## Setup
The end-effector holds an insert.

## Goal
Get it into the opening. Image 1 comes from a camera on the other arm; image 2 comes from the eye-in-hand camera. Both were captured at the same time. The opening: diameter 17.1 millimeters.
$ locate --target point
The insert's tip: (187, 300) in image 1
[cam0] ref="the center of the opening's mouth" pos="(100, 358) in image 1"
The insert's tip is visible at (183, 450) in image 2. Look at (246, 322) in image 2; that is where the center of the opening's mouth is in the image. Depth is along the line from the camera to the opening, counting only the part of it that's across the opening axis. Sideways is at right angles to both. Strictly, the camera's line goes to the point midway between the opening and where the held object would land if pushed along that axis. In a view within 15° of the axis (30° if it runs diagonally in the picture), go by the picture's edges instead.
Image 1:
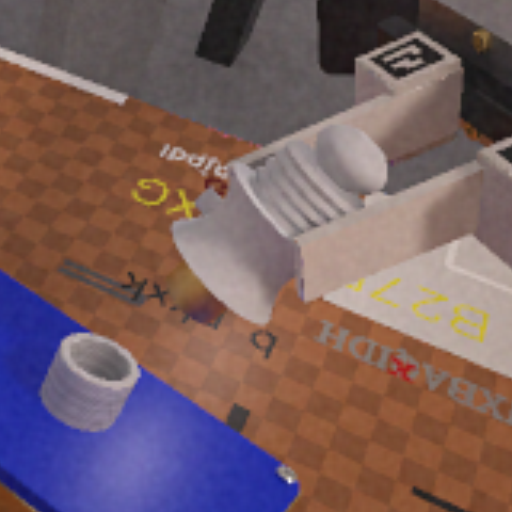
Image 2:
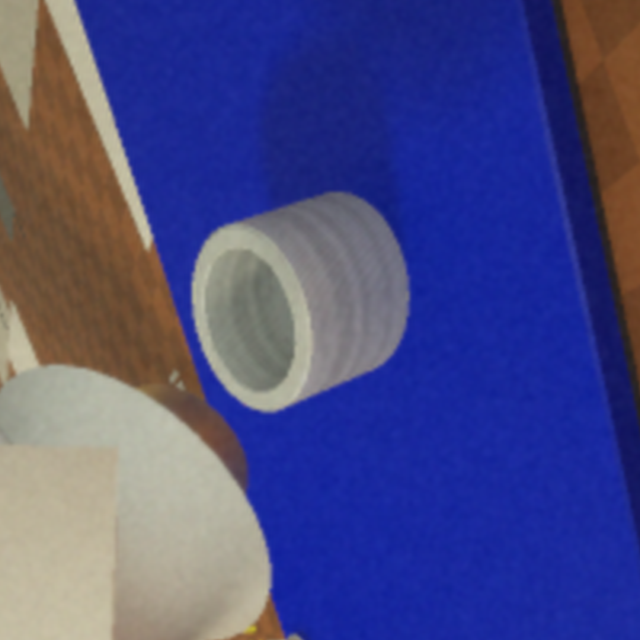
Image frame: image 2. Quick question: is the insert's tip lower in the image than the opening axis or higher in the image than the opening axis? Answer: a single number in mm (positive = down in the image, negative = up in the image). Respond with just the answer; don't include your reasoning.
10.5

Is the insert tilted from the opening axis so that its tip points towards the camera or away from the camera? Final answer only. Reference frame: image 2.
away

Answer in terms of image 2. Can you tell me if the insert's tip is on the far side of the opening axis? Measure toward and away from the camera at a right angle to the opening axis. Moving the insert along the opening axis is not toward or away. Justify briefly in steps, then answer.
Image 2: tip at (183, 450), opening at (246, 322)
Image 1: tip at (187, 300), opening at (100, 358)
Let g be the gap along the axis, d the offset away from image 2's camera, and s the offset downward in image 2
s ≈ 10.5 mm
In image 2 it looks 10.0 mm out along the axis: 0.8 g + 0.59 d - 0.03 s = 10.0
In image 1 it looks 22.9 mm out along the axis: 0.84 g - 0.53 d - 0.14 s = 22.9
Solving: g = 21.6 mm, d = -11.8 mm
Answer: no

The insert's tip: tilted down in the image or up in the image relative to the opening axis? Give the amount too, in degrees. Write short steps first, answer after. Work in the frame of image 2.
Tip at (183, 450)
10 mm back along its center line: (130, 508)
If it were straight, that would be at (105, 483)
The difference has a component of 31.0 px down in the image
At about 10.01 px/mm, that's 31.0 / 10.01 = 3.1 mm
Its back end leans asin(3.1 / 10) = 18° that way, so its tip points up in the image
Answer: up, 18 deg

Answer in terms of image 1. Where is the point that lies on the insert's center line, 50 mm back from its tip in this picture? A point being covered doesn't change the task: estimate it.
(354, 156)

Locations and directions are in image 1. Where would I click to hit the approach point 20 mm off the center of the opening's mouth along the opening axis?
(130, 298)

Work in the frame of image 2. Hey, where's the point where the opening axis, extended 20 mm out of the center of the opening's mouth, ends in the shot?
(111, 372)

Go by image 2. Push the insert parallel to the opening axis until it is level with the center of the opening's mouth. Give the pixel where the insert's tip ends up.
(334, 385)

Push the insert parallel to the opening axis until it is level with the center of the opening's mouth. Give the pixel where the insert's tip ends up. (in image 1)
(152, 363)

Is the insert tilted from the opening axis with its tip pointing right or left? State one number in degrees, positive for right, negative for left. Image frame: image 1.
-20
